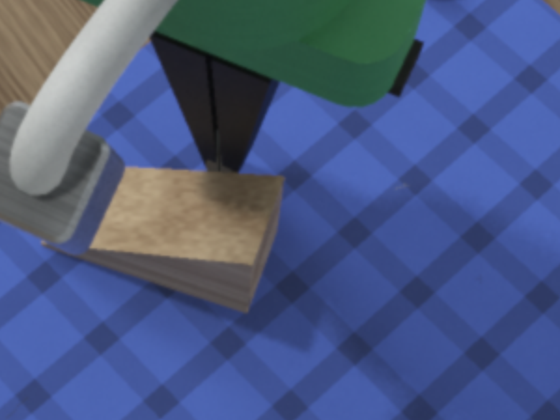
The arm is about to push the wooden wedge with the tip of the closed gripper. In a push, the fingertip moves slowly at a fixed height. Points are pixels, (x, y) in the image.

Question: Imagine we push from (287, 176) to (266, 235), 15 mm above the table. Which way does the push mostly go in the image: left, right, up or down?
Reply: down

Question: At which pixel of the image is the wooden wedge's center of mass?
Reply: (189, 231)

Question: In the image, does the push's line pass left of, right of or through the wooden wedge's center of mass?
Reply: Right of it

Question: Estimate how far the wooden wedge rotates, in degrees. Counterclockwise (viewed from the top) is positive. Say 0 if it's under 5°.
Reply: -23
